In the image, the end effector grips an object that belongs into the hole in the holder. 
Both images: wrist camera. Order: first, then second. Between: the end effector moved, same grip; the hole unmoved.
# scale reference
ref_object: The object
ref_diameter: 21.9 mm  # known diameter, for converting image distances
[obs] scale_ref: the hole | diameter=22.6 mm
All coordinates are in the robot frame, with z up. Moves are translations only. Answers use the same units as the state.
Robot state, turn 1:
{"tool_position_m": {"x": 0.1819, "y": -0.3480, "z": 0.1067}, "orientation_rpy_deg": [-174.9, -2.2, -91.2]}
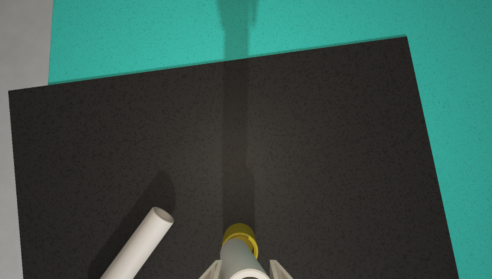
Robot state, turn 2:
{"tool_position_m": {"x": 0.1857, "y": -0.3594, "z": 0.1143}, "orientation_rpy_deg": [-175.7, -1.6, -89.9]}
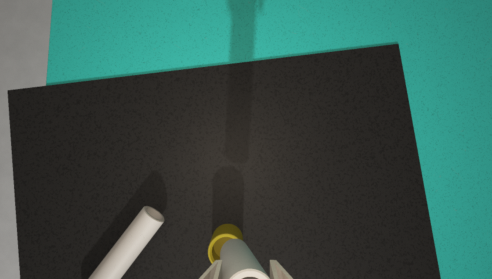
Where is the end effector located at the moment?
{"x": 0.1857, "y": -0.3594, "z": 0.1143}
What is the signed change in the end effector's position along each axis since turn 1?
{"x": 0.0038, "y": -0.0114, "z": 0.0076}
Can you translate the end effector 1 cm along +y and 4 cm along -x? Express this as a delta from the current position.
{"x": -0.0400, "y": 0.0100, "z": 0.0000}
